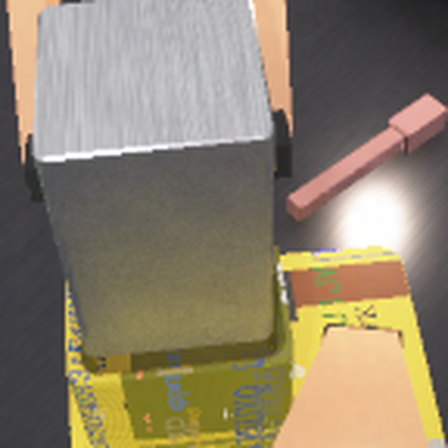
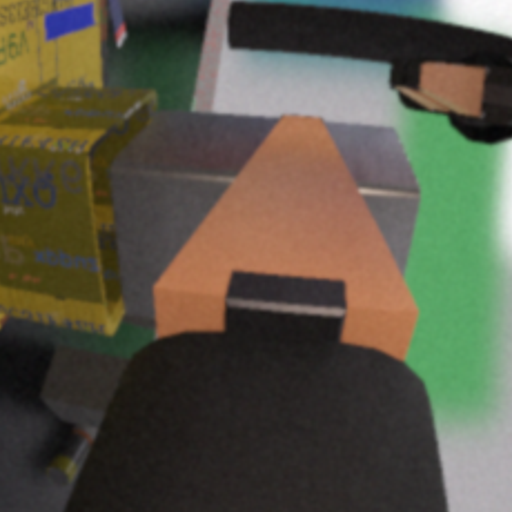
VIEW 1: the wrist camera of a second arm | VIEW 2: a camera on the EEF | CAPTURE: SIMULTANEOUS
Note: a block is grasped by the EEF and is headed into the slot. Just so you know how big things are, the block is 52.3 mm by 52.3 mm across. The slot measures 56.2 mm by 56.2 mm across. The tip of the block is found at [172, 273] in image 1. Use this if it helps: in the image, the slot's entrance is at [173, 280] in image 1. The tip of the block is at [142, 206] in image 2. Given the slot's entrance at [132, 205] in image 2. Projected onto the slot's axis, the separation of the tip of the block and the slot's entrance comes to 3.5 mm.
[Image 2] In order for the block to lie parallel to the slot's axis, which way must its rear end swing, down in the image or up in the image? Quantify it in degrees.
0 degrees
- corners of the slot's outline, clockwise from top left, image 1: [76, 215], [257, 197], [281, 352], [80, 372]
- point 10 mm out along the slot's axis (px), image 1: [170, 260]
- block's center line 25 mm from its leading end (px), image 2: [217, 213]
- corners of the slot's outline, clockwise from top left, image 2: [92, 158], [154, 99], [159, 235], [112, 324]
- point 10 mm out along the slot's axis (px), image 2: [161, 208]
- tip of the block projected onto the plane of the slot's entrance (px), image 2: [132, 205]
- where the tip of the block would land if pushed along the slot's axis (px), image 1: [173, 280]
